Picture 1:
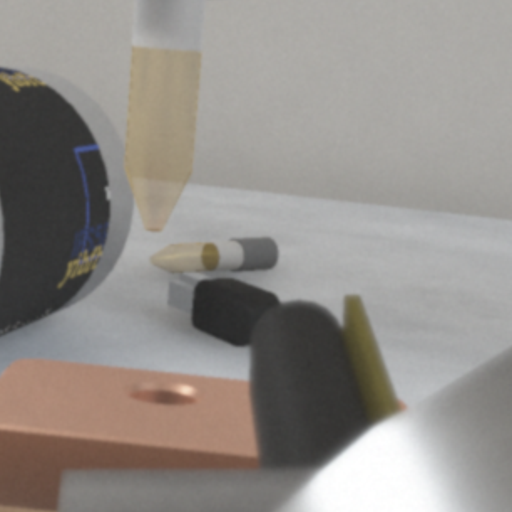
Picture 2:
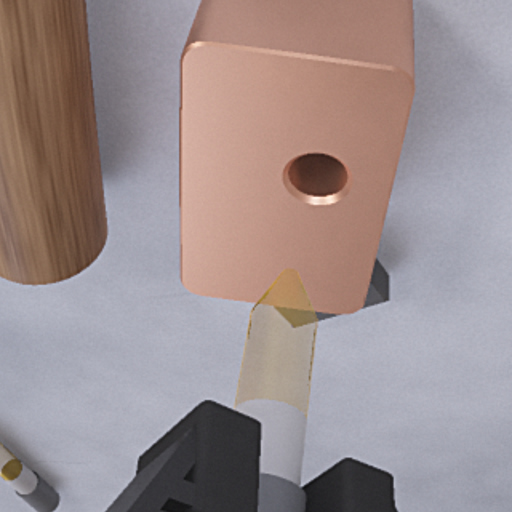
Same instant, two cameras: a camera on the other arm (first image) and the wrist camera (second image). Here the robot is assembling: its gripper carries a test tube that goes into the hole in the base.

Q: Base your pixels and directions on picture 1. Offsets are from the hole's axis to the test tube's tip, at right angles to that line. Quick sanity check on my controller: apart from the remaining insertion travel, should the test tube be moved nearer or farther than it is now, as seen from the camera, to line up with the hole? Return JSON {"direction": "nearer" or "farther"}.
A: {"direction": "farther"}
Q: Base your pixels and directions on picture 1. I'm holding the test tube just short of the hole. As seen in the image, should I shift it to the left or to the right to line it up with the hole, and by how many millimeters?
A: To the right, 3.3 mm
